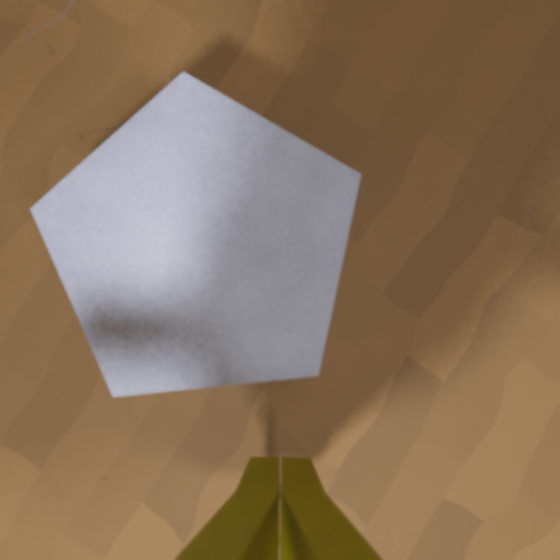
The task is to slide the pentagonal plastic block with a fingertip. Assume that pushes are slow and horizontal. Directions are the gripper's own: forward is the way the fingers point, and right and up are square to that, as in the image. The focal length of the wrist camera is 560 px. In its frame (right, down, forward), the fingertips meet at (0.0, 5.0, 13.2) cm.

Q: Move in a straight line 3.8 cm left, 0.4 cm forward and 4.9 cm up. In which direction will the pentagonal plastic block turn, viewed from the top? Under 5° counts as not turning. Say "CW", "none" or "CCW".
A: CW

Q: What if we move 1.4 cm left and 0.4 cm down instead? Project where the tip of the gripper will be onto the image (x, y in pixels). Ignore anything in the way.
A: (220, 508)

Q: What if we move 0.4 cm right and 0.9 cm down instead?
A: (298, 528)
